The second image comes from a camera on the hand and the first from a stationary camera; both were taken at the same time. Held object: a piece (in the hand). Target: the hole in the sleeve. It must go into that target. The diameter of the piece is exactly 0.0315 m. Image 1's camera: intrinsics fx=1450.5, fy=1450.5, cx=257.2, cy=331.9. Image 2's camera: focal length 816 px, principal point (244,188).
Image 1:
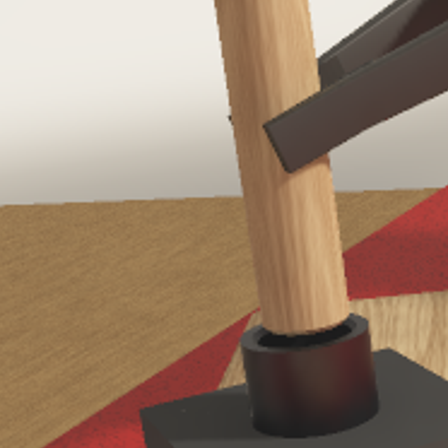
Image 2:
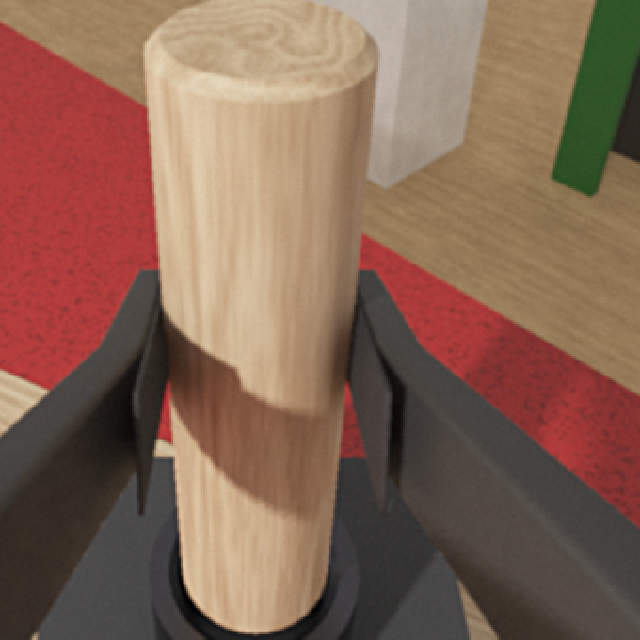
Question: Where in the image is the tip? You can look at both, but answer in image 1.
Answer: (306,323)
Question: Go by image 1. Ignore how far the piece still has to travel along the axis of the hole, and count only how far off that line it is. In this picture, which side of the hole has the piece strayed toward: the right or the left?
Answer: It has strayed toward the right.
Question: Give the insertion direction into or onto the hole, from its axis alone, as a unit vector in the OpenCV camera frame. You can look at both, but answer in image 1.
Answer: [0.14, 0.95, 0.28]
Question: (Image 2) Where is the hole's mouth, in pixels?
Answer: (254,565)
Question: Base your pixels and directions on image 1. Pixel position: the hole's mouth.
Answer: (303,331)
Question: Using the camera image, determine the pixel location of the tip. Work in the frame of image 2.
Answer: (255,565)
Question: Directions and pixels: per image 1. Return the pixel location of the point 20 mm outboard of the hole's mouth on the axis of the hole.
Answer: (296,277)
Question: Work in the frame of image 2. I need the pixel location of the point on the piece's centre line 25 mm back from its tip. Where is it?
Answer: (255,495)
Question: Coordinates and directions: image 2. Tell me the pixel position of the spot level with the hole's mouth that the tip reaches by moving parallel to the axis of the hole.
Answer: (254,571)
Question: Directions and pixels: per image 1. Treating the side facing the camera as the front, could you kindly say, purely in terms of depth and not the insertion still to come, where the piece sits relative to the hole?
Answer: Behind it
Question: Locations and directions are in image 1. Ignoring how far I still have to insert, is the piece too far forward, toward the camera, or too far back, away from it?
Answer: It's too far back.
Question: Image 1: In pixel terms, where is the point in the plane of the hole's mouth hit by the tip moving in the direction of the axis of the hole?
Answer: (307,330)
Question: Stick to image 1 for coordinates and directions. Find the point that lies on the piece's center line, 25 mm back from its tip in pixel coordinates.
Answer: (297,255)
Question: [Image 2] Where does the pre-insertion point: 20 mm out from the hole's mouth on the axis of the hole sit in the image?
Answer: (254,511)
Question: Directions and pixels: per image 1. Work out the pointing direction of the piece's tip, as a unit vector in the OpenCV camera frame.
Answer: [0.14, 0.95, 0.28]
